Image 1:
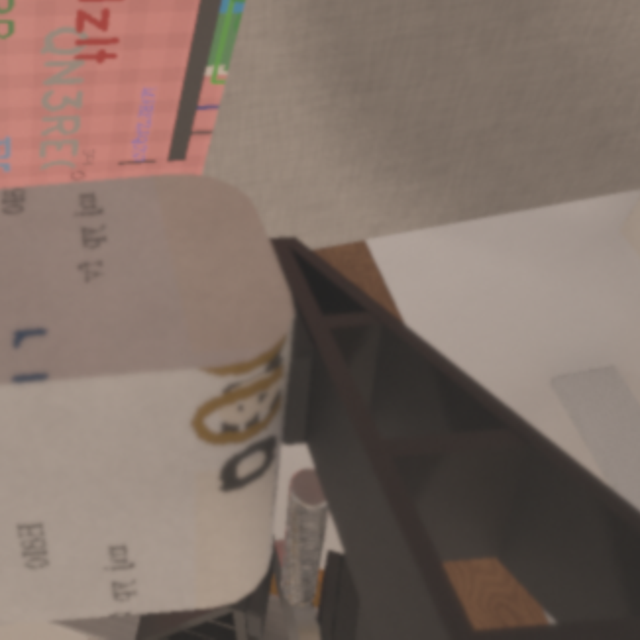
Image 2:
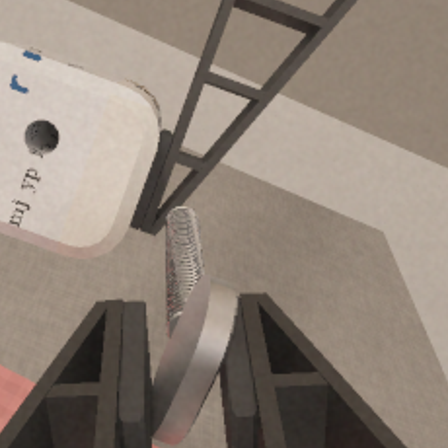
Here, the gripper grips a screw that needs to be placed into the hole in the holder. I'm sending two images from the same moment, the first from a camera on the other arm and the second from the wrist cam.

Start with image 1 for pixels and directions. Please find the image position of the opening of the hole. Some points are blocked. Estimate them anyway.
(112, 527)

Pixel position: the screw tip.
(310, 486)

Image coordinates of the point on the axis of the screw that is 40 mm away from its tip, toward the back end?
(295, 608)

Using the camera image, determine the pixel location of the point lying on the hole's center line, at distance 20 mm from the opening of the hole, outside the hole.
(120, 624)

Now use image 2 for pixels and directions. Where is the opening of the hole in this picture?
(41, 137)

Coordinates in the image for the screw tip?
(182, 220)

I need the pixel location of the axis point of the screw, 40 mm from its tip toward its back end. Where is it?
(190, 369)

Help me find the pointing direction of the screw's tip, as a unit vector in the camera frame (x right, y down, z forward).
[0.01, -0.35, 0.94]

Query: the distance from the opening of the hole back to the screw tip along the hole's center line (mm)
1.7 mm

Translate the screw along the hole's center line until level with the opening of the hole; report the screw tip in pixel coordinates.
(182, 218)

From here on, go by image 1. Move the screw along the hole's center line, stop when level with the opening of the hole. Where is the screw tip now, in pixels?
(311, 477)

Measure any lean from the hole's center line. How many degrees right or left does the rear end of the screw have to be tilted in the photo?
2° left.

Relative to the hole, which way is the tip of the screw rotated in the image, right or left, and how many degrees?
Left, 2 degrees

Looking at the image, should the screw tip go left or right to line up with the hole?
left

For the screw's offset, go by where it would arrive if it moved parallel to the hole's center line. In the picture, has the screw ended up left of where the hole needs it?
No

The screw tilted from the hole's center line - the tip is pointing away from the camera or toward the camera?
toward

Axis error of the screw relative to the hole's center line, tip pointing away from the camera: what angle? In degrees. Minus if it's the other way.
-11

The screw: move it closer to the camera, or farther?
Closer

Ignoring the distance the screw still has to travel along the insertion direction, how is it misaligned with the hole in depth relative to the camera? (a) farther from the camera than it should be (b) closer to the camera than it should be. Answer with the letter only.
a
